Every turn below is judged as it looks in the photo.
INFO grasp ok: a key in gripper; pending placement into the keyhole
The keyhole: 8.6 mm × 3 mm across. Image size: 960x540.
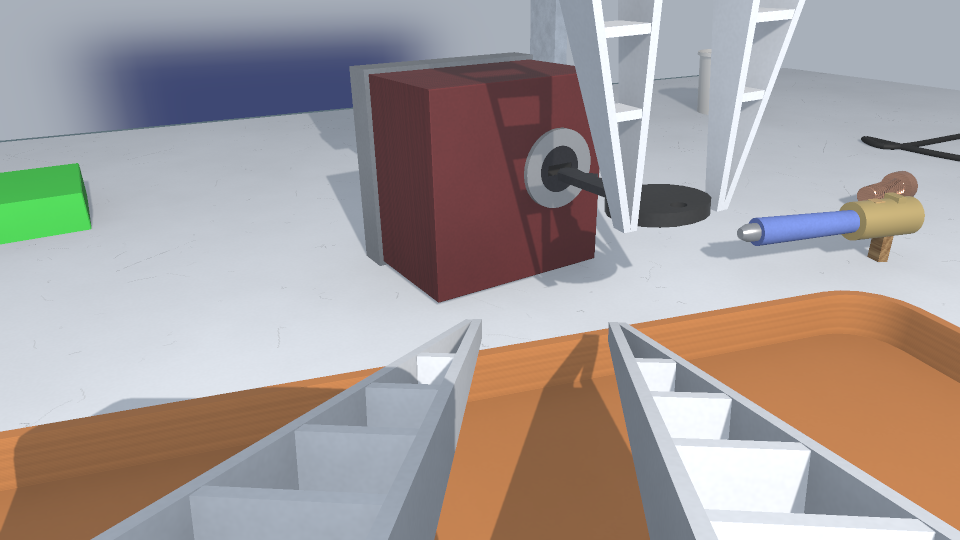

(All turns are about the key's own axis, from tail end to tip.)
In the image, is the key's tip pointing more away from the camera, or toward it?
Away
